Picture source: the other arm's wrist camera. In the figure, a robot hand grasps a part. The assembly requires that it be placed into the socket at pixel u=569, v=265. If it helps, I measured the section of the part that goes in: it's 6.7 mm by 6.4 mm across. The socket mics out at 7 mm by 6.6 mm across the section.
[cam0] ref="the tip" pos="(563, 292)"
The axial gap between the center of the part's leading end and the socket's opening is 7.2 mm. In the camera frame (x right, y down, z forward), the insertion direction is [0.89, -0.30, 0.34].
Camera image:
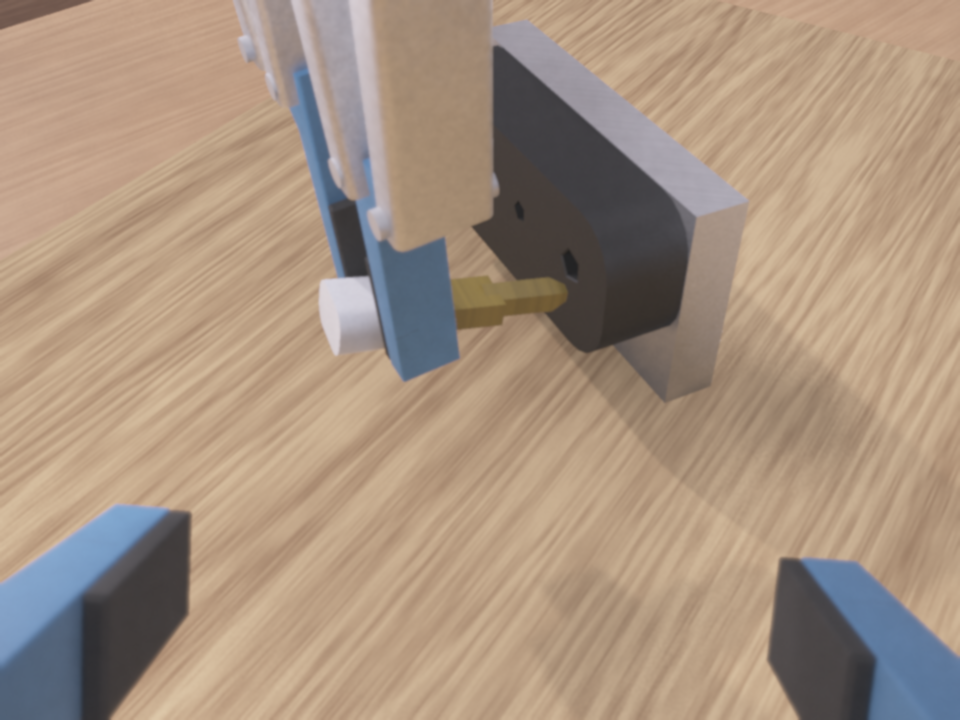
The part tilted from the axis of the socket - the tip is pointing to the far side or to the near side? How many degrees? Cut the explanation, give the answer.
far side, 1°
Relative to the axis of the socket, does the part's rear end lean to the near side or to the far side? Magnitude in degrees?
near side, 1°
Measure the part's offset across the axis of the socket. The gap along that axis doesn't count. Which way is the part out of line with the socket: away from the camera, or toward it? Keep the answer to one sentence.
It is out of line toward the camera.
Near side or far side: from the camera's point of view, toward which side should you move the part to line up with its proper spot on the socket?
Far side
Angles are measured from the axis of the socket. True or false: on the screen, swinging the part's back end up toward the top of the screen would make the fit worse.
True
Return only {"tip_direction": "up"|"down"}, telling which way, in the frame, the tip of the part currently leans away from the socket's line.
{"tip_direction": "down"}
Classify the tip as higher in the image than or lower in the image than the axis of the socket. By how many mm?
lower, 5.0 mm
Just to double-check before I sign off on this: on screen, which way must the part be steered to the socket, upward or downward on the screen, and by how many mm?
Upward, 5.0 mm
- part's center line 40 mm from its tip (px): (370, 313)
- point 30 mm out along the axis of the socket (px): (439, 305)
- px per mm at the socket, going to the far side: 2.1
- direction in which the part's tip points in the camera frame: [0.93, -0.12, 0.35]
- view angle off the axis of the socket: 64°
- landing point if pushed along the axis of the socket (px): (594, 283)
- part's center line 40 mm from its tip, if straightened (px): (378, 351)
